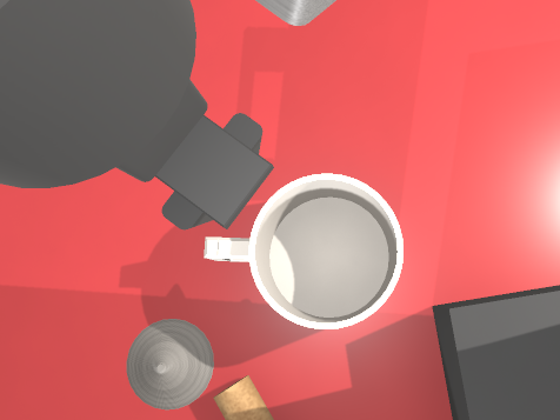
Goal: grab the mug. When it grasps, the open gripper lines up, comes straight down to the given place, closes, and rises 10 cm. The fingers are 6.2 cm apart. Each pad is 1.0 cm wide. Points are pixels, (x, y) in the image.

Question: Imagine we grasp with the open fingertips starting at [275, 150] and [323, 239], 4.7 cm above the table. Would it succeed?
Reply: Yes.
